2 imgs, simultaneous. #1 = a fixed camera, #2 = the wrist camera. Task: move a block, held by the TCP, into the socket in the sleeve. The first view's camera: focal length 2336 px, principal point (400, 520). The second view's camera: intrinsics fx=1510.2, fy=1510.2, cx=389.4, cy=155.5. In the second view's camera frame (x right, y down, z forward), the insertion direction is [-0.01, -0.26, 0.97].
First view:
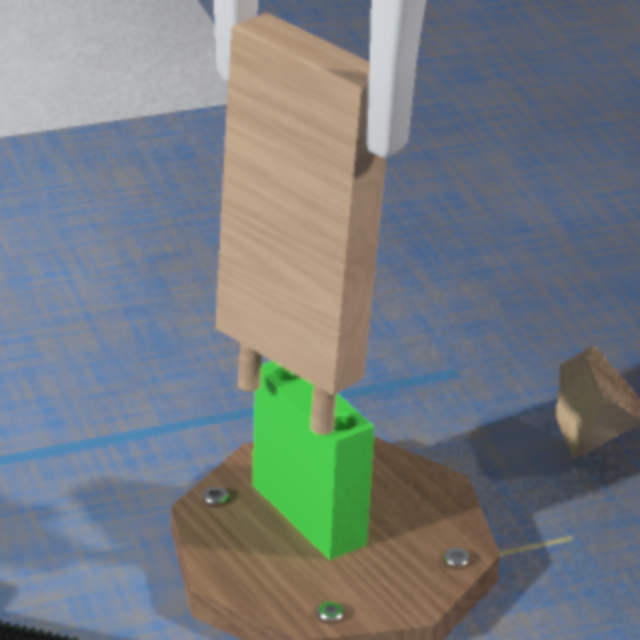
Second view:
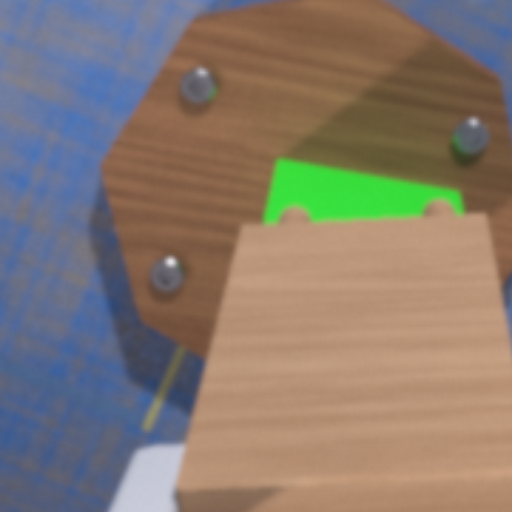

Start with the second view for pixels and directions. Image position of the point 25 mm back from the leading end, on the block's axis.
(364, 292)

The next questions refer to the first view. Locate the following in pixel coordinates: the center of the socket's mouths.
(314, 396)

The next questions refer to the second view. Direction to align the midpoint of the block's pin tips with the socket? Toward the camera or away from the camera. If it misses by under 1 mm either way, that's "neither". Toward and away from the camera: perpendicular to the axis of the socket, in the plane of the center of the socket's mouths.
Away

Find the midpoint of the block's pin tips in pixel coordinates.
(367, 216)

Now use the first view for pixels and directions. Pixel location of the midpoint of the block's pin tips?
(284, 408)

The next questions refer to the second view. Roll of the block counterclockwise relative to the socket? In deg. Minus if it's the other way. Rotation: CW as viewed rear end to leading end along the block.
14

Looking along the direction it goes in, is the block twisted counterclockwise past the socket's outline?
Yes.

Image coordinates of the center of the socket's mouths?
(362, 267)

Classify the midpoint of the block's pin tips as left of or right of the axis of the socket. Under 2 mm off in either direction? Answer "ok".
ok

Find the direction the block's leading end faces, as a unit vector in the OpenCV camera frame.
[0.00, -0.30, 0.95]

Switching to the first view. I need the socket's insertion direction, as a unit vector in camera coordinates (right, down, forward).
[-0.06, 0.77, 0.63]

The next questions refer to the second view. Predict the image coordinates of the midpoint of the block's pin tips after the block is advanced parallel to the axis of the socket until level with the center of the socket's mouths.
(367, 215)

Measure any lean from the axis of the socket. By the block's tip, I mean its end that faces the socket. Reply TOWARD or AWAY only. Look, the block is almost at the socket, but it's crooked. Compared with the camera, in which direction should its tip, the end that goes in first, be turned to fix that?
AWAY

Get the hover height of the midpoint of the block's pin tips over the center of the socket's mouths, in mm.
0.3 mm

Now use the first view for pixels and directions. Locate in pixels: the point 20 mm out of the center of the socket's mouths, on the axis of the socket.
(317, 308)

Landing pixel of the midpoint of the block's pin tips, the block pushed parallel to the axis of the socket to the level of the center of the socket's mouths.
(284, 409)

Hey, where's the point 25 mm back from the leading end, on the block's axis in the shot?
(293, 295)
